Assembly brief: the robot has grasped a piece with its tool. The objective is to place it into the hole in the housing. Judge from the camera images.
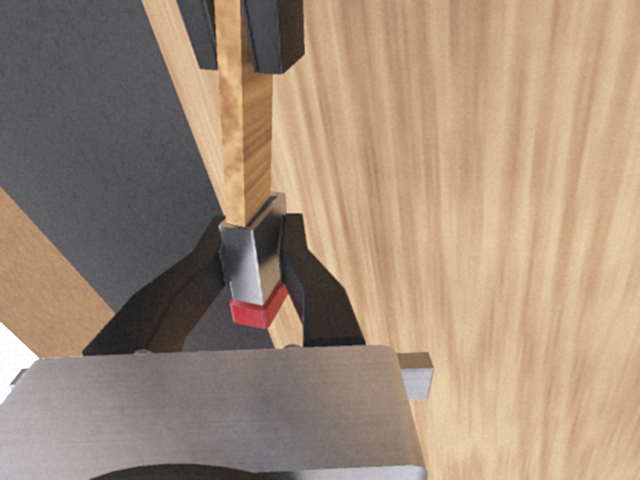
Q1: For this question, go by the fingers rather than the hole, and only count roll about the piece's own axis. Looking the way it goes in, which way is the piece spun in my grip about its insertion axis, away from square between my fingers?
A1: Counterclockwise
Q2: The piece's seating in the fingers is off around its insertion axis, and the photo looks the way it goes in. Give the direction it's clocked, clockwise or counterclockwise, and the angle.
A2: counterclockwise, 7°
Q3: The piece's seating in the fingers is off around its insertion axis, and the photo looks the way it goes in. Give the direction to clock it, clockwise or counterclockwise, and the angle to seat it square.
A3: clockwise, 7°
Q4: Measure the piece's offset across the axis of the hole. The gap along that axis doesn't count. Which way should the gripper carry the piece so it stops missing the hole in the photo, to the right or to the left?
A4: It should carry it to the right.
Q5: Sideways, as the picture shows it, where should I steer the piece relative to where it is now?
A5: Further right
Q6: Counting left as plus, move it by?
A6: -1.8 mm
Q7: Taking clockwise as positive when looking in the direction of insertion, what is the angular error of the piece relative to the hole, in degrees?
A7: -3°
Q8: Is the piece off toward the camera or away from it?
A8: toward
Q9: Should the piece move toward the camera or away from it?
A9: away
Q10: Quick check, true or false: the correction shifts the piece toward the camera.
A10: False
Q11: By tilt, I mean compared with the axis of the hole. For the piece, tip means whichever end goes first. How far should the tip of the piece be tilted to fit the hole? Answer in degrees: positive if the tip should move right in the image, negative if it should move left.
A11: +6°
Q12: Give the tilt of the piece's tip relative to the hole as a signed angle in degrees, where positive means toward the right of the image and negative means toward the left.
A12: -6°
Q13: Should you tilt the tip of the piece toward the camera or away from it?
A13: toward
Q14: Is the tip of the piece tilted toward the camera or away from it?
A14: away
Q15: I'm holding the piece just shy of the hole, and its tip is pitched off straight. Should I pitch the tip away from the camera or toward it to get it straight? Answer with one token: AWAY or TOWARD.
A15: TOWARD
